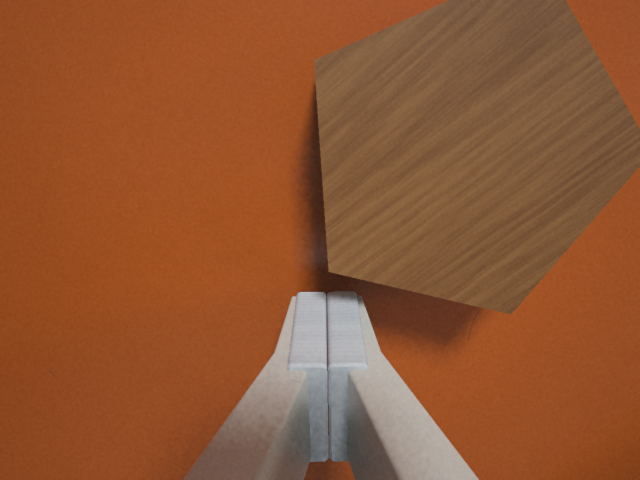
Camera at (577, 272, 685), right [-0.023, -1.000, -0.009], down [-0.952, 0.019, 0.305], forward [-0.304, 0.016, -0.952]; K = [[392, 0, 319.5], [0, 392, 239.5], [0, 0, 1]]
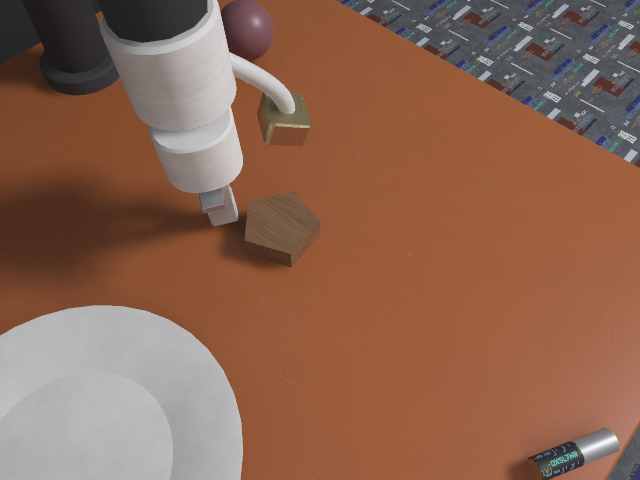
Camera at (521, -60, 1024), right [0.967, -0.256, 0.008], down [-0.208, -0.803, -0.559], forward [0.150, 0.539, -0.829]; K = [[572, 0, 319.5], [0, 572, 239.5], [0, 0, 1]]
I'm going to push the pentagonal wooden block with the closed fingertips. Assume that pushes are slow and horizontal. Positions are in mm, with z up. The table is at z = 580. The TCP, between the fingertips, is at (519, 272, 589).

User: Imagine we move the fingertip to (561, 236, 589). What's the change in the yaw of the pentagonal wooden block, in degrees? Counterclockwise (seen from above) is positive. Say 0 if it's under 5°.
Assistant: 15

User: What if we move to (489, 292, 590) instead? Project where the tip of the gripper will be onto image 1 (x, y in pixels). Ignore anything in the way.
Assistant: (263, 425)
